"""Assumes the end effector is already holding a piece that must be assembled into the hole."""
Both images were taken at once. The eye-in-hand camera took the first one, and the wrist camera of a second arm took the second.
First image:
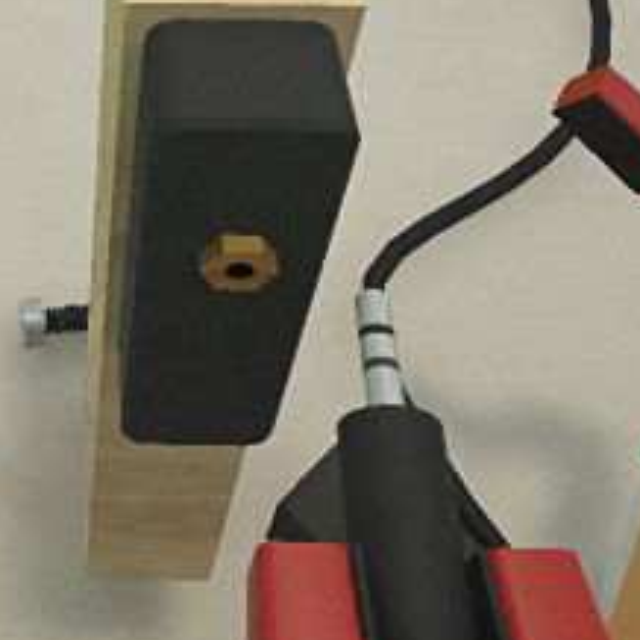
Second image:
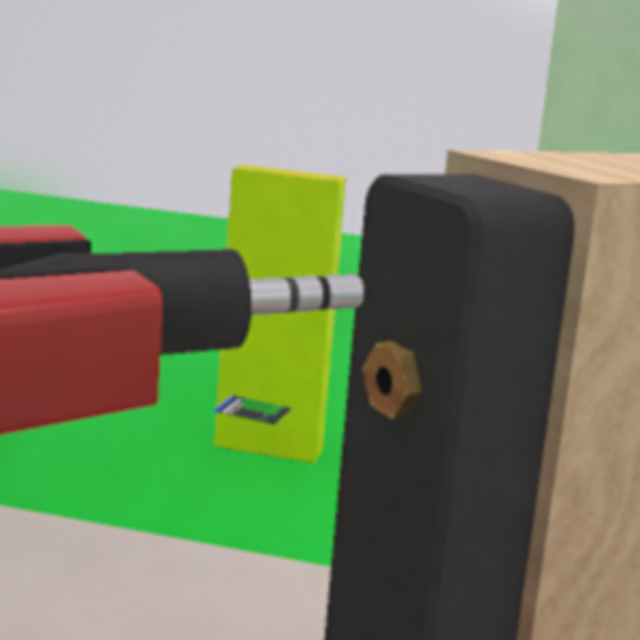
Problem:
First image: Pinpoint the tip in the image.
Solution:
(371, 295)
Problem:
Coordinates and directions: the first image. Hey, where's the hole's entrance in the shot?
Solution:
(239, 270)
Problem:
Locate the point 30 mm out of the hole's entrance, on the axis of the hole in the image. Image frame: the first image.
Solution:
(273, 533)
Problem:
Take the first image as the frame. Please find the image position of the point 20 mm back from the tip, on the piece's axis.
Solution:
(397, 495)
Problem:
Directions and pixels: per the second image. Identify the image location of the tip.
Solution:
(359, 290)
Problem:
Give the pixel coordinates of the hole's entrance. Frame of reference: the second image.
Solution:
(384, 380)
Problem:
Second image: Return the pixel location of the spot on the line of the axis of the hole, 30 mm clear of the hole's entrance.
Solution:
(155, 418)
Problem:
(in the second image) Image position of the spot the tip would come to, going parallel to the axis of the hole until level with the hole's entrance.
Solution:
(450, 282)
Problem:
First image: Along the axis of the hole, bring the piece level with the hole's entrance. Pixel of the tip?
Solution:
(348, 195)
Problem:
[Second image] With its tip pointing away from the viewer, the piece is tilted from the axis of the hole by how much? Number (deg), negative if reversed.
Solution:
-5
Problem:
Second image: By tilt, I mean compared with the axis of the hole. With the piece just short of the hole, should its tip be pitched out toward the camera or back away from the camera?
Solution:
Back away from the camera
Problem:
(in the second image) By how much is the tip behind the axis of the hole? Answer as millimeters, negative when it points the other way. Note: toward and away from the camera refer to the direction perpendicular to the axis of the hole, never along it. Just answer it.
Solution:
-15.5
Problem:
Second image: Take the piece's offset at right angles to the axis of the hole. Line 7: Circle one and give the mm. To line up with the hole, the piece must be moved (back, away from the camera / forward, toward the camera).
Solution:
Back, away from the camera, 15.5 mm
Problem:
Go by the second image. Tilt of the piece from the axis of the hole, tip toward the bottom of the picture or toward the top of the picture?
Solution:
Down
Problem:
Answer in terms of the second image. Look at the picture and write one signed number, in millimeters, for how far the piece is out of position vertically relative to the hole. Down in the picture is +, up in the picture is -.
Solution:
-10.5 mm
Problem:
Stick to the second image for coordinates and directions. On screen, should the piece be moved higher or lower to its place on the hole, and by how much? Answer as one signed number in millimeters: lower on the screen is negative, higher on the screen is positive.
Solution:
-10.5 mm
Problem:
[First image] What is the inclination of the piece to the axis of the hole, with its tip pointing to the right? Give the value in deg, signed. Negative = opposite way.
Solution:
+5
